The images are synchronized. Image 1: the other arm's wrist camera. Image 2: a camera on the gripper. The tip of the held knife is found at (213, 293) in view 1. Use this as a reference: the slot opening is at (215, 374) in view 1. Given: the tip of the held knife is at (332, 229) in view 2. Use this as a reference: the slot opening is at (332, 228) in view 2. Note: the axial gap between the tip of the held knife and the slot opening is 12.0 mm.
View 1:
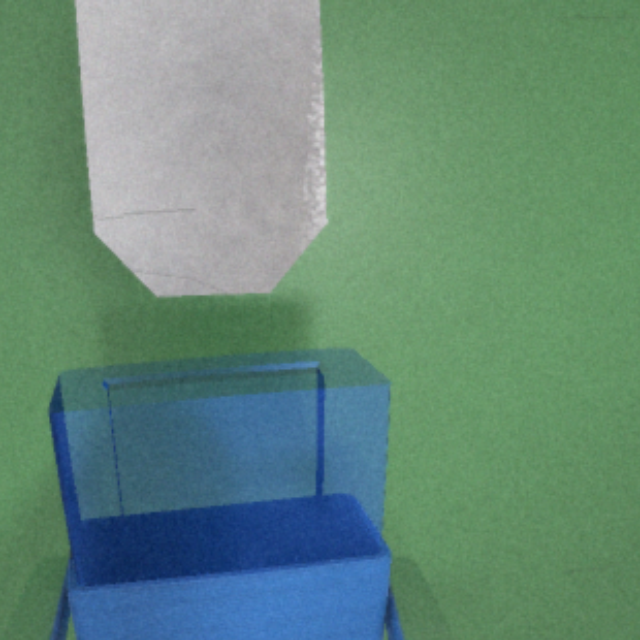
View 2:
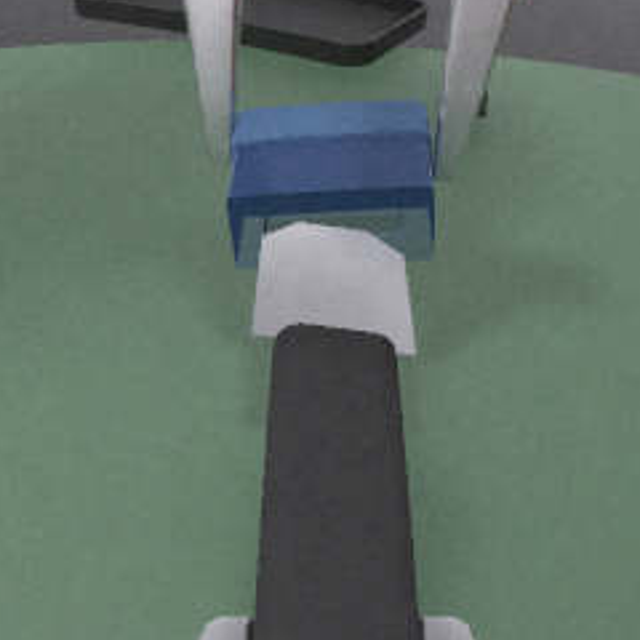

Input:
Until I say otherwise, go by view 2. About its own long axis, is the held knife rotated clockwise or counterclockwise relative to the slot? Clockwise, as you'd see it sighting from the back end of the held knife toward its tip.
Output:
clockwise
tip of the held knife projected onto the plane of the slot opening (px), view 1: (218, 391)
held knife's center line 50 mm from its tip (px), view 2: (334, 394)
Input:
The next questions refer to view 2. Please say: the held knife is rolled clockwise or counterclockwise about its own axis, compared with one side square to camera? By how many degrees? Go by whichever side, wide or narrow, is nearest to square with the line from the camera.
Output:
clockwise, 10°
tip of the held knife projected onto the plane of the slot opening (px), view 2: (332, 198)
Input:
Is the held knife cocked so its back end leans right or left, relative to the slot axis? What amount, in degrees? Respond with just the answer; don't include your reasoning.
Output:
right, 1°
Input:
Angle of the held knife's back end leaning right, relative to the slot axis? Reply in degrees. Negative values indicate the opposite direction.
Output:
+1
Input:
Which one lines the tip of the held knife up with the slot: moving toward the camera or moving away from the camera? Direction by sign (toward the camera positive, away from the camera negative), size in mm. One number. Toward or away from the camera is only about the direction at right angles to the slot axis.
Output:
-7.0
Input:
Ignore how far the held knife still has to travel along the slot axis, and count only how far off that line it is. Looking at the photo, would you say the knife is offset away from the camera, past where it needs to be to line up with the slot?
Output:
No
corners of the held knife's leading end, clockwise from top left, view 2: (298, 222), (366, 231), (365, 235), (298, 226)
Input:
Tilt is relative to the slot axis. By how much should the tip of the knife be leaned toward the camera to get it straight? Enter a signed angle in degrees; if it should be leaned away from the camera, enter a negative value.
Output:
2°
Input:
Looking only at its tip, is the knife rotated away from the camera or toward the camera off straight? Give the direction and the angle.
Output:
Away from the camera, 2°
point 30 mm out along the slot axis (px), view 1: (203, 139)
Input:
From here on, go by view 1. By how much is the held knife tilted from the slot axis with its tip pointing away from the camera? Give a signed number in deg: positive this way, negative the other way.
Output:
+2
